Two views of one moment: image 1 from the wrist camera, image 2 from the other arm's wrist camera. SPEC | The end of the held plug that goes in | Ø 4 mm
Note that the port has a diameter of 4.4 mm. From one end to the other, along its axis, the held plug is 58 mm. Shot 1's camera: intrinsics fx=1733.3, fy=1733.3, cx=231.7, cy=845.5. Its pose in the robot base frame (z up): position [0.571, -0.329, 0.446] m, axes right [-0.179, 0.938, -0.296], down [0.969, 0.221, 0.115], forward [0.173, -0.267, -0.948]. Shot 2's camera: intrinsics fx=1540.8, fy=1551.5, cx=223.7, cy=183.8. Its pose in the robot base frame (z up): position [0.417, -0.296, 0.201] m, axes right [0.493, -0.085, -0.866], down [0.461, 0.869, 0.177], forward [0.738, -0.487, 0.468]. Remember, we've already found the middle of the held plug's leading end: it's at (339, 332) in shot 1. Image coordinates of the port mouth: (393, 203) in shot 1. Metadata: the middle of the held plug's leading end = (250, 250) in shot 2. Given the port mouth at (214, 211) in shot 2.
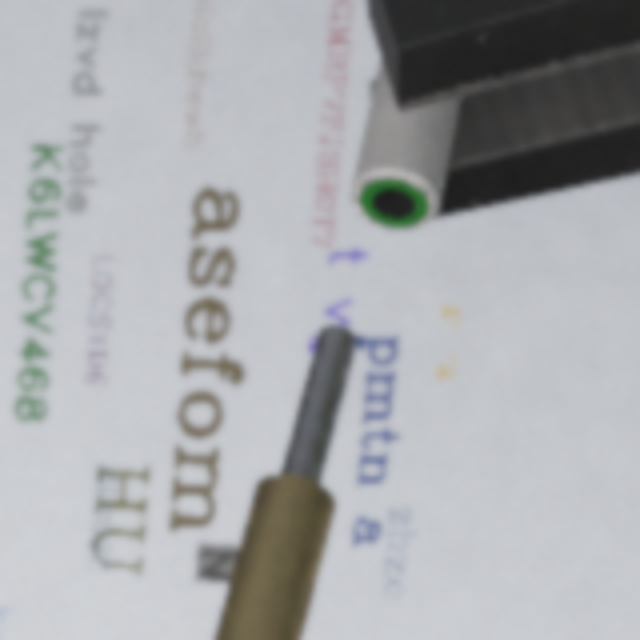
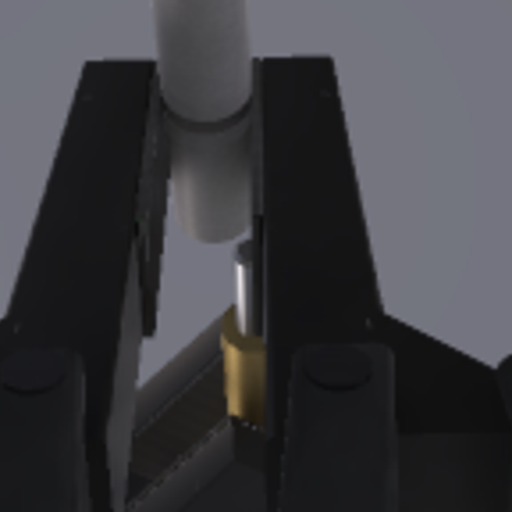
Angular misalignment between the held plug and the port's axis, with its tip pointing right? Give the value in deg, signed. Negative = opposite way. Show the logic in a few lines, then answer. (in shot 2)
Tip at (250, 250)
30 mm back along its center line: (254, 368)
If it were straight, that would be at (255, 376)
The difference has a component of 0.1 px right
At about 7.76 px/mm, that's 0.1 / 7.76 = 0.0 mm
Its rear end leans asin(0.0 / 30) = 0° that way
=> 0

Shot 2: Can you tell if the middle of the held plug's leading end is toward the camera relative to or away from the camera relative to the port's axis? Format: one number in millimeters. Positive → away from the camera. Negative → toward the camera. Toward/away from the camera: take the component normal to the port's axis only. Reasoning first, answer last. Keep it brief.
Shot 2: tip at (250, 250), port at (214, 211)
Shot 1: tip at (339, 332), port at (393, 203)
Let g be the gap along the axis, d the offset away from shot 2's camera, and s the offset to the right in shot 2
s ≈ 3.6 mm
In shot 2 it looks 4.7 mm out along the axis: 0.56 g - 0.83 d + 0.02 s = 4.7
In shot 1 it looks 12.2 mm out along the axis: 0.78 g + 0.07 d + 0.62 s = 12.2
Solving: g = 12.5 mm, d = 2.9 mm
=> 2.9

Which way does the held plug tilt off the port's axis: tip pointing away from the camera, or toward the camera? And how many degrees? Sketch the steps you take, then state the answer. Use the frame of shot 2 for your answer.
Tip at (250, 250)
30 mm back along its center line: (254, 368)
If it were straight, that would be at (255, 376)
The difference has a component of 8.2 px away from the camera
At about 6.95 px/mm, that's 8.2 / 6.95 = 1.2 mm
Its rear end leans asin(1.2 / 30) = 2° that way, so its tip points toward the camera
=> Toward, 2 deg
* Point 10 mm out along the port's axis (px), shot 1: (375, 291)
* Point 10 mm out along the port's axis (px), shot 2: (218, 262)
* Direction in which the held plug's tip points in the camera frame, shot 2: [-0.03, -0.54, -0.84]
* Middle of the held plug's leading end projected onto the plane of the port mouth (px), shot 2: (247, 186)
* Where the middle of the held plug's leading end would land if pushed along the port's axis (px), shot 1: (363, 224)
